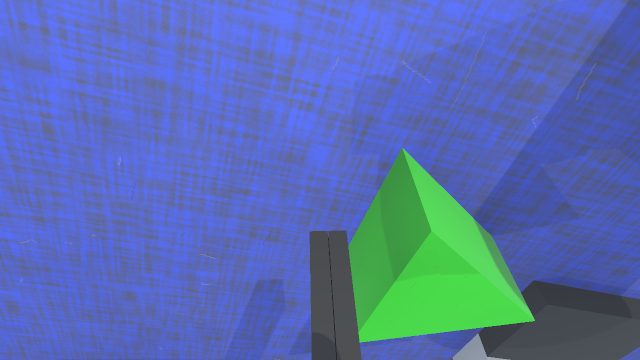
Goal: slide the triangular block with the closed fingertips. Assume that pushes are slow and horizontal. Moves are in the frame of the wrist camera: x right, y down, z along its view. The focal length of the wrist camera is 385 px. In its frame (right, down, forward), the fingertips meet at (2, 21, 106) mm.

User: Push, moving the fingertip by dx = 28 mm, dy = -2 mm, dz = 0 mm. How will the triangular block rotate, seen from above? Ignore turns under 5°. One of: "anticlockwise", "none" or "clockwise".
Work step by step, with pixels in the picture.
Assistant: The push goes from (327, 255) to (430, 248).
In the picture, it goes mostly right.
The center of mass is at (423, 257). Projected to the push's height, it's at (433, 287).
The push's line passes above the center of mass.
Pushing right, above the center of mass, turns it clockwise.
Answer: clockwise
